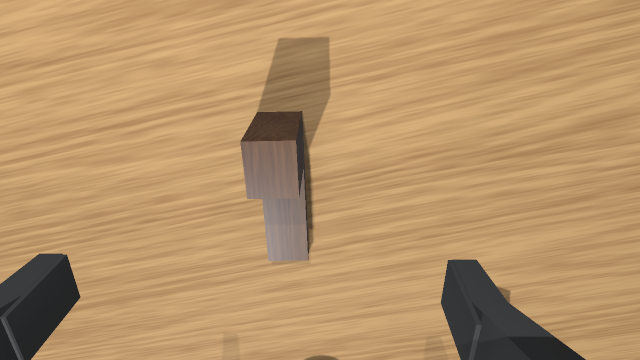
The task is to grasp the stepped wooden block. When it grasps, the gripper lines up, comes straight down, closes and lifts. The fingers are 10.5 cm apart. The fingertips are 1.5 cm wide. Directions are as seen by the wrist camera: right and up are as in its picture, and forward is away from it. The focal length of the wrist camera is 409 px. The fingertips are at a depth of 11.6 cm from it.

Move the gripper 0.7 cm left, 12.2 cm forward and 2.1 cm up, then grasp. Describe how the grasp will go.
It's held firmly, and lifts cleanly.

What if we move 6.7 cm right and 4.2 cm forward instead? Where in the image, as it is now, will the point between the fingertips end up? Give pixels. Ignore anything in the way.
(449, 252)

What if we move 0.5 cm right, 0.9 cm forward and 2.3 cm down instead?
(279, 347)

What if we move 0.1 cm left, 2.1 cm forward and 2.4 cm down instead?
(263, 334)

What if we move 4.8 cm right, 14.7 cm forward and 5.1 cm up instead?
(366, 144)

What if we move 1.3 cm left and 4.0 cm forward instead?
(240, 253)

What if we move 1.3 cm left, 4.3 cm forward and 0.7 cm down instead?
(241, 270)

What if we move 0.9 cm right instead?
(289, 278)
